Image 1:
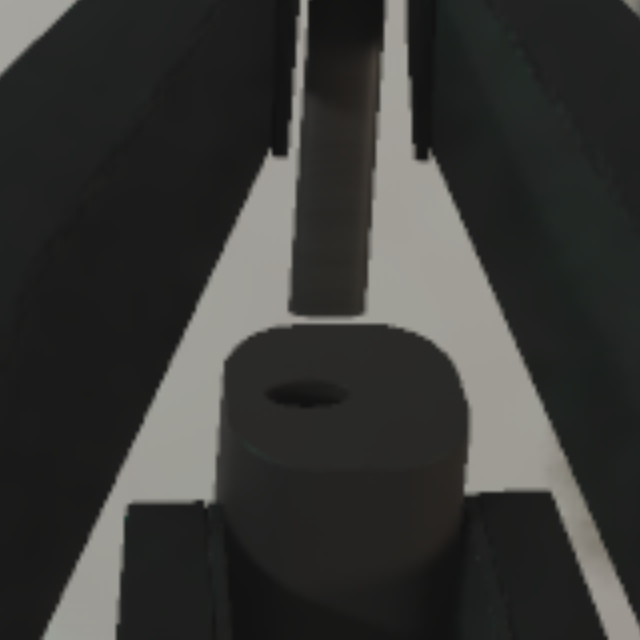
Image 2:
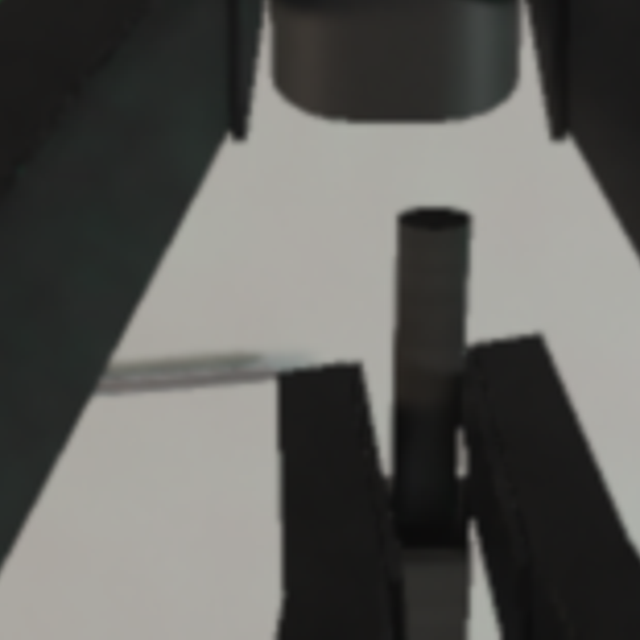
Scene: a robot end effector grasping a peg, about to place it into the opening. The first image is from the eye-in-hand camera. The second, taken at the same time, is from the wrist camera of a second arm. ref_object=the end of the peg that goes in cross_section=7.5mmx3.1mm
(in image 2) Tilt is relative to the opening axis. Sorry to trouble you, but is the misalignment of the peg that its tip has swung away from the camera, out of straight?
No
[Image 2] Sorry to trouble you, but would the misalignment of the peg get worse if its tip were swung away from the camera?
No
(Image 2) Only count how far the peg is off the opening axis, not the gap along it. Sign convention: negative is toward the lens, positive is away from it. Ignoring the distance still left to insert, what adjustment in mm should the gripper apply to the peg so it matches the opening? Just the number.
6.8
